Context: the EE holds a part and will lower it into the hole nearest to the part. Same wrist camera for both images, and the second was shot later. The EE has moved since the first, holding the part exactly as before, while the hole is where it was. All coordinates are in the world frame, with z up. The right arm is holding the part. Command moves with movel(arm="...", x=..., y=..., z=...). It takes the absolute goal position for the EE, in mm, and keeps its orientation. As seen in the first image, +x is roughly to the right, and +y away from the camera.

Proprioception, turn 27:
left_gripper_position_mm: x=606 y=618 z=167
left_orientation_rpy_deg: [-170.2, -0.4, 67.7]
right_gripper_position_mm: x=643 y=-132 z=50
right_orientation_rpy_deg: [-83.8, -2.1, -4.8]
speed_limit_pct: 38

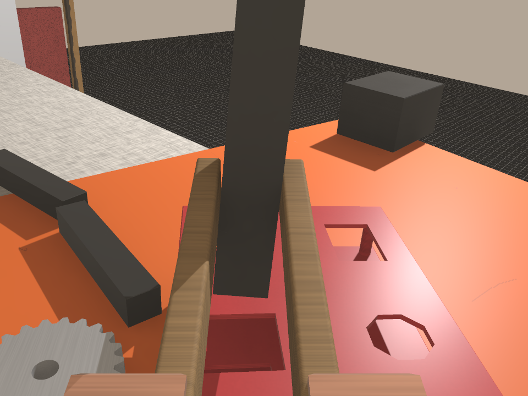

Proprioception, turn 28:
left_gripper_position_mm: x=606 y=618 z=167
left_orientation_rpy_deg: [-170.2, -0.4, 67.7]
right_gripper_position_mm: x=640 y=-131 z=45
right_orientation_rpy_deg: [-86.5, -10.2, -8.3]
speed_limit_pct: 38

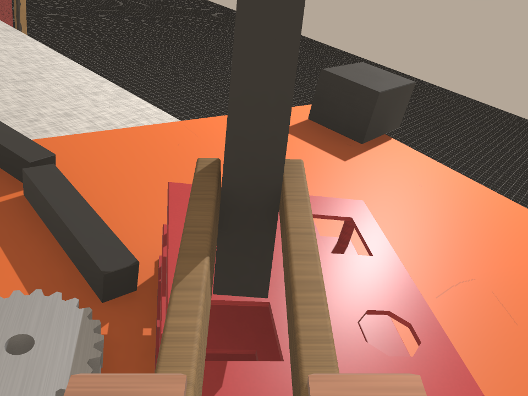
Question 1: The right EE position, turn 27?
x=643 y=-132 z=50
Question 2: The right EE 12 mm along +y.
movel(arm="right", x=640, y=-119, z=45)
